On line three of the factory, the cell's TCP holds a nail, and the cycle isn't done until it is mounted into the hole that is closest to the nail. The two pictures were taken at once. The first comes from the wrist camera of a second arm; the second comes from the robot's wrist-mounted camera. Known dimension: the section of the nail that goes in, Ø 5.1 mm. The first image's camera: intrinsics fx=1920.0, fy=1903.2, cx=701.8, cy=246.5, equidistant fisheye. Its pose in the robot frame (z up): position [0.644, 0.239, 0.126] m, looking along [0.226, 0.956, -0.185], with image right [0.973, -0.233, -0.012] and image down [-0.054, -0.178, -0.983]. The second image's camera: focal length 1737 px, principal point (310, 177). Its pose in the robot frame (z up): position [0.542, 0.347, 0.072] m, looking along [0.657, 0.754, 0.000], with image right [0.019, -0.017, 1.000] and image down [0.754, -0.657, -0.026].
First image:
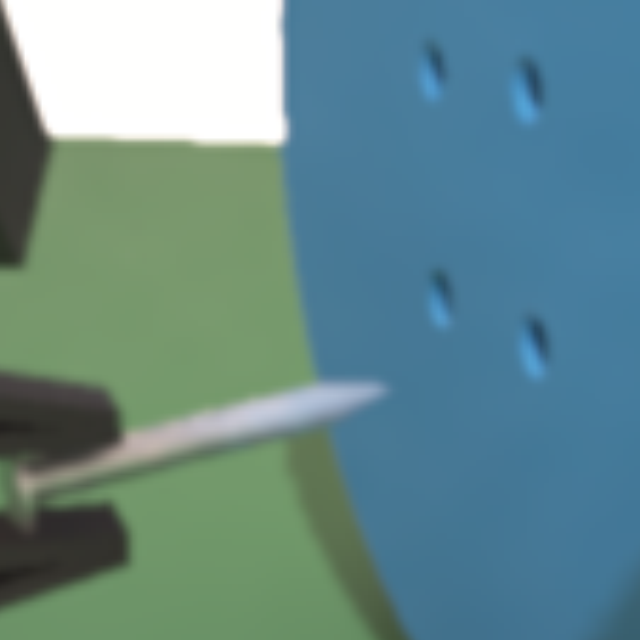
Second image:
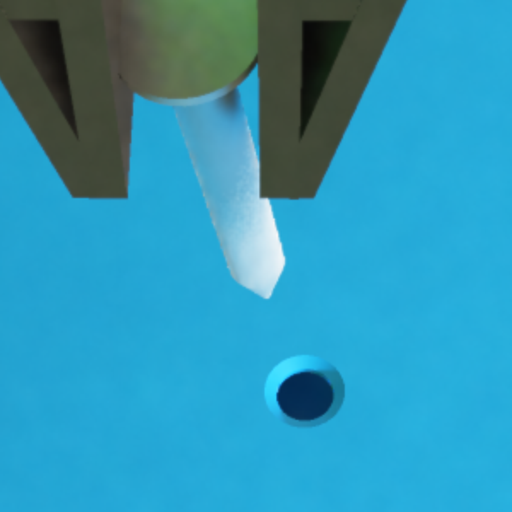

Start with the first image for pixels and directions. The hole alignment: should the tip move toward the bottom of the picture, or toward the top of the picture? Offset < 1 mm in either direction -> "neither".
up
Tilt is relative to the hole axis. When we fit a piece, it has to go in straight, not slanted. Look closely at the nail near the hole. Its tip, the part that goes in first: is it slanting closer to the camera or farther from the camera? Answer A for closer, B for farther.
B
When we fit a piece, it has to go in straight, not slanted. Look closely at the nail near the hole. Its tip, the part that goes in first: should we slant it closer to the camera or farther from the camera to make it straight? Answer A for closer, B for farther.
A
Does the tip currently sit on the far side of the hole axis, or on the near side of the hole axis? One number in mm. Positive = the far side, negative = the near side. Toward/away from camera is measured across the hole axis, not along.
1.4
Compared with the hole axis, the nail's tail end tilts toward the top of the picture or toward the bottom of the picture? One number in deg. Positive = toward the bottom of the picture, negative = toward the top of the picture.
6.4
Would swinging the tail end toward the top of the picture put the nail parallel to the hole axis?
yes
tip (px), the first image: (386, 389)
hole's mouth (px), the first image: (533, 344)
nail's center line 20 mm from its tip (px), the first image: (234, 428)
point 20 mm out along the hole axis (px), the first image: (381, 364)
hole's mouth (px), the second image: (304, 391)
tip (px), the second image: (266, 295)
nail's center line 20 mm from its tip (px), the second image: (237, 202)
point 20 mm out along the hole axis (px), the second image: (301, 295)
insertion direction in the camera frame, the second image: [0.01, 0.55, 0.83]
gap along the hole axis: 19.3 mm
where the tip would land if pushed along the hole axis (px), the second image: (272, 387)
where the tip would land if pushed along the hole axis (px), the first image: (532, 369)
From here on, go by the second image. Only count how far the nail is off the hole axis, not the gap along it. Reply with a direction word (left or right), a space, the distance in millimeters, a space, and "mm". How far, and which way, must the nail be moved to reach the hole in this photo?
right 3.3 mm
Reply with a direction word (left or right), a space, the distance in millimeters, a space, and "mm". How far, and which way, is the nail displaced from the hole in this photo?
left 3.3 mm
